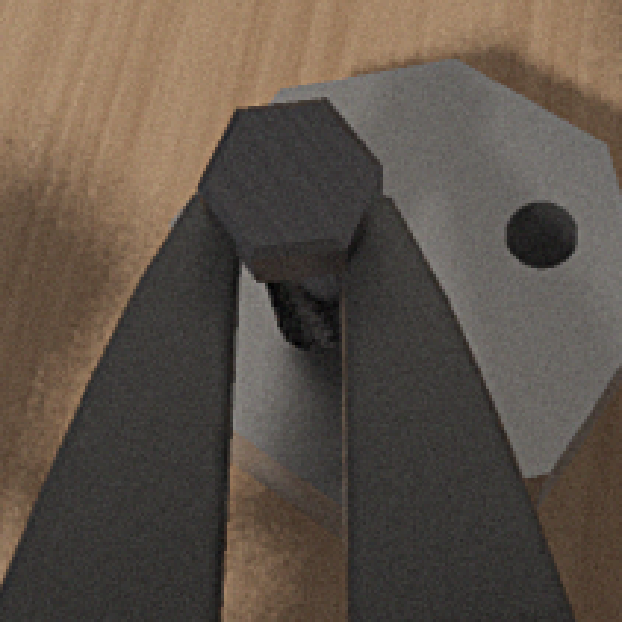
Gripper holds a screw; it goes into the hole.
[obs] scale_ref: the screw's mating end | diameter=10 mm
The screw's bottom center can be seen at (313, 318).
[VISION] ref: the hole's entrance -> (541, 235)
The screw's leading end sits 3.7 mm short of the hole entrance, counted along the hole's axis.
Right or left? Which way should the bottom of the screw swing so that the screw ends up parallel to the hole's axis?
right

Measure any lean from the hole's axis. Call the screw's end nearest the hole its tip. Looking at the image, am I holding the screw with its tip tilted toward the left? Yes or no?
Yes

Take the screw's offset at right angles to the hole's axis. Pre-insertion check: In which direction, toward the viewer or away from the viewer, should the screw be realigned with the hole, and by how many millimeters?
Away from the viewer, 12.9 mm

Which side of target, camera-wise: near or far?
Near.

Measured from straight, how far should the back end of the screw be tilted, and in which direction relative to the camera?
5°, away from the camera

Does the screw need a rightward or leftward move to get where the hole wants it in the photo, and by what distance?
Rightward, 31.5 mm

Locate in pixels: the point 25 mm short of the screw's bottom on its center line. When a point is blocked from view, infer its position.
(304, 268)

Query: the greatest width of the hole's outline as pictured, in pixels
73

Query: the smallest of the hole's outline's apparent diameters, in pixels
67

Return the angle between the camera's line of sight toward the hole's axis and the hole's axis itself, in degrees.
22

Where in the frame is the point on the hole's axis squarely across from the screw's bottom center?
(543, 225)

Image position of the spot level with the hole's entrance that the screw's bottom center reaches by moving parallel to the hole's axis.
(315, 326)

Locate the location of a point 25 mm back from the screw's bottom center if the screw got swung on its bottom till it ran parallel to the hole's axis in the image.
(295, 251)
